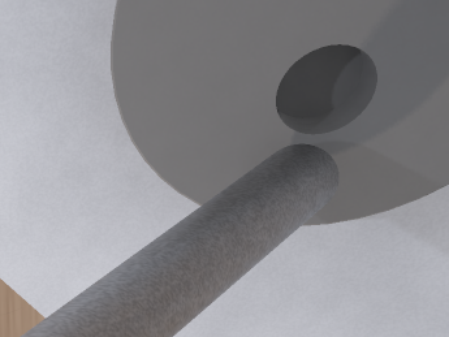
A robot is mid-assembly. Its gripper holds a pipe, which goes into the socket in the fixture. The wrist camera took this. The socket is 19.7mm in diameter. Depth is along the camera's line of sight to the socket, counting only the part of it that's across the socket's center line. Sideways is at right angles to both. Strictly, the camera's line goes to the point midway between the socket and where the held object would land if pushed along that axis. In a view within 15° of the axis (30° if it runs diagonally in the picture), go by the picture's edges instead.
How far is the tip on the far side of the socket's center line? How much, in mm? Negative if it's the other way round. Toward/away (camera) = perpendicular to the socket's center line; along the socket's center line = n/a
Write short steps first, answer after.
Tip at (298, 179), socket at (325, 90)
Gap along the axis ≈ 8.0 mm
Pushed straight in, it lands at (293, 168)
Its miss has a component of 50.9 px farther from the camera
Scale that way ≈ 3.97 px/mm
Offset = 50.9 / 3.97 = 12.8 mm
Final answer: 12.8
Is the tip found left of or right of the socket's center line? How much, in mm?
Left, 12.9 mm
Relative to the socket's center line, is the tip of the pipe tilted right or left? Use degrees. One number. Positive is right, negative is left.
24
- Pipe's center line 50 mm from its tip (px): (195, 261)
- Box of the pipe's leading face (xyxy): [260, 143, 339, 214]
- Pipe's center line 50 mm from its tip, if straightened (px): (342, 270)
